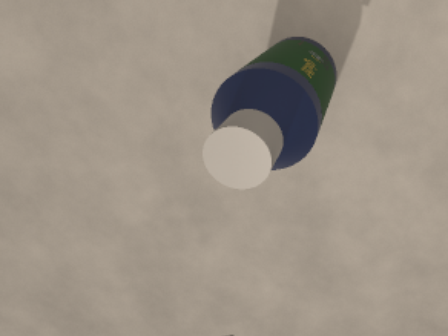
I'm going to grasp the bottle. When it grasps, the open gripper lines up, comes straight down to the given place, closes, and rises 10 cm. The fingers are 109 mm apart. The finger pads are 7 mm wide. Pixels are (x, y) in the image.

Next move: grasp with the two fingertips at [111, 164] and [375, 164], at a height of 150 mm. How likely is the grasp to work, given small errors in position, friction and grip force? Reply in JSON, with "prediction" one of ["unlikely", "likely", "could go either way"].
{"prediction": "could go either way"}
